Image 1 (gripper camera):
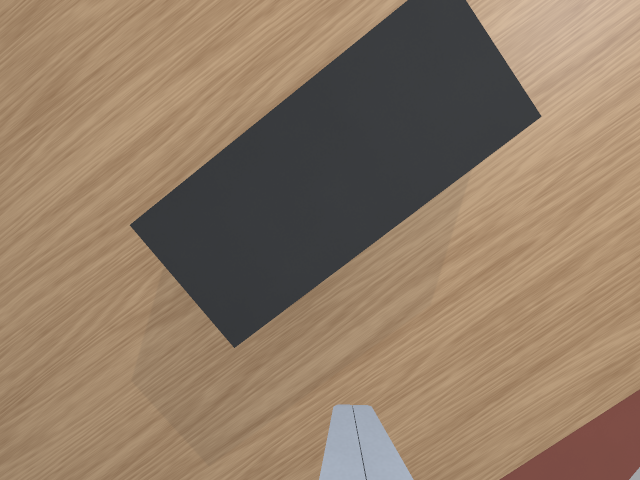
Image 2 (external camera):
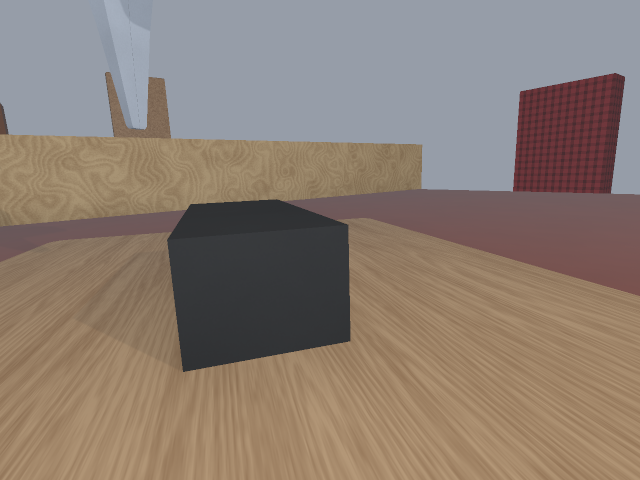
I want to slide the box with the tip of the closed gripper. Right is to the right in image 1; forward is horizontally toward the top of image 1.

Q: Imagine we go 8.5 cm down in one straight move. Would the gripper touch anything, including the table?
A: No.
